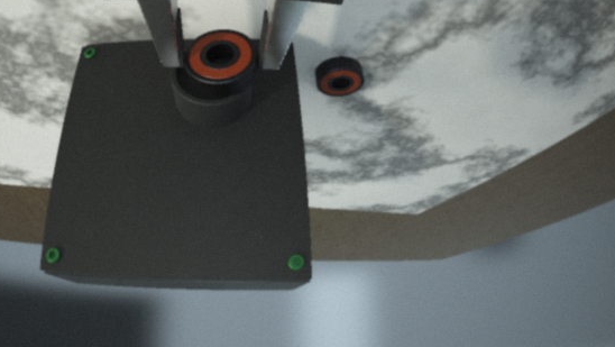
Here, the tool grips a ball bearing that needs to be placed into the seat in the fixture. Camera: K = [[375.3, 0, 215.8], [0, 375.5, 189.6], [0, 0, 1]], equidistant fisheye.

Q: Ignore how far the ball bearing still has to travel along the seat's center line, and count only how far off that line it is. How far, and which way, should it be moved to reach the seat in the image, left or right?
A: 3.8 mm left
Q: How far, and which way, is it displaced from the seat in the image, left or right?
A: 3.8 mm right
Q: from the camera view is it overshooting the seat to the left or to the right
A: to the right
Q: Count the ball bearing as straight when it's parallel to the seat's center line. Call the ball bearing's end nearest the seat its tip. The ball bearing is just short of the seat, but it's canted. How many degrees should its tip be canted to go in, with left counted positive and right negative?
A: +6°
